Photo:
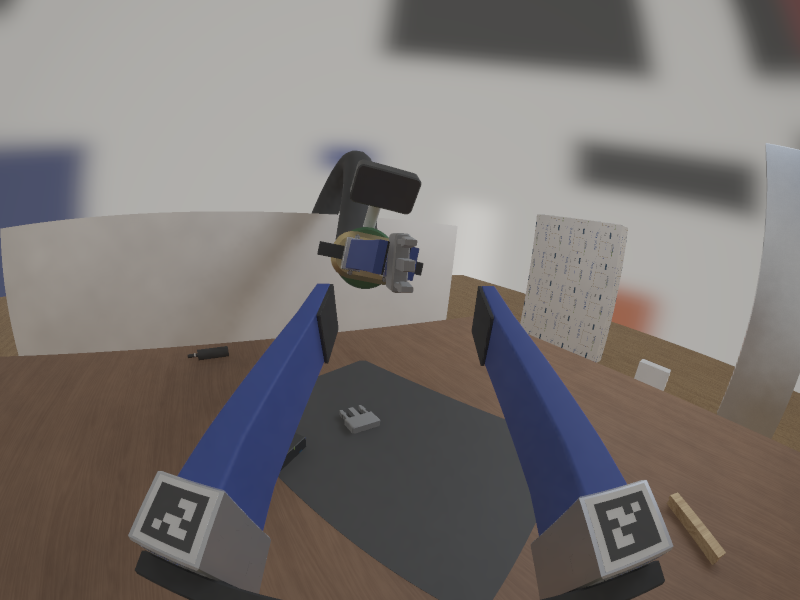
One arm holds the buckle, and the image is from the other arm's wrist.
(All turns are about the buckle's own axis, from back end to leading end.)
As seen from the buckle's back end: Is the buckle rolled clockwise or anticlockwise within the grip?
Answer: Clockwise

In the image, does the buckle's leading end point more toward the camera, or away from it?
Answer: Toward

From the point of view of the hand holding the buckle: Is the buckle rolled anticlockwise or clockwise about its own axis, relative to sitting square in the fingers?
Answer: Clockwise

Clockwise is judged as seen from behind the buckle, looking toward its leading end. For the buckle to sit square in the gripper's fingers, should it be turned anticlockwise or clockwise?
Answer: Anticlockwise
